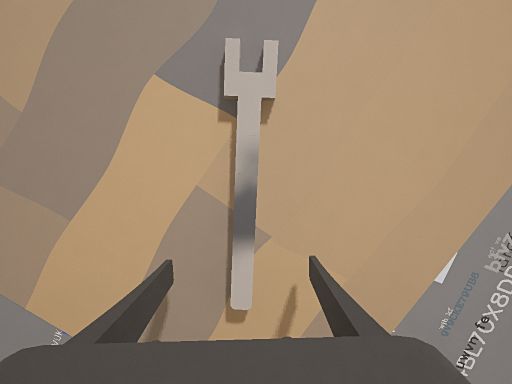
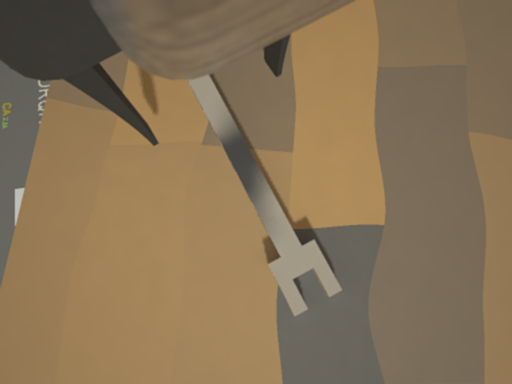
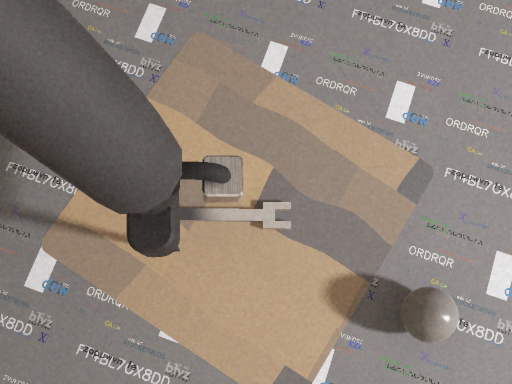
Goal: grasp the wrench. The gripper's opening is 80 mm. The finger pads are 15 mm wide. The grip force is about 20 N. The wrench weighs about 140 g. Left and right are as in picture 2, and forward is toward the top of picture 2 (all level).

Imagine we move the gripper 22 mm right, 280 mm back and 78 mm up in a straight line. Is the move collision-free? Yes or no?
Yes
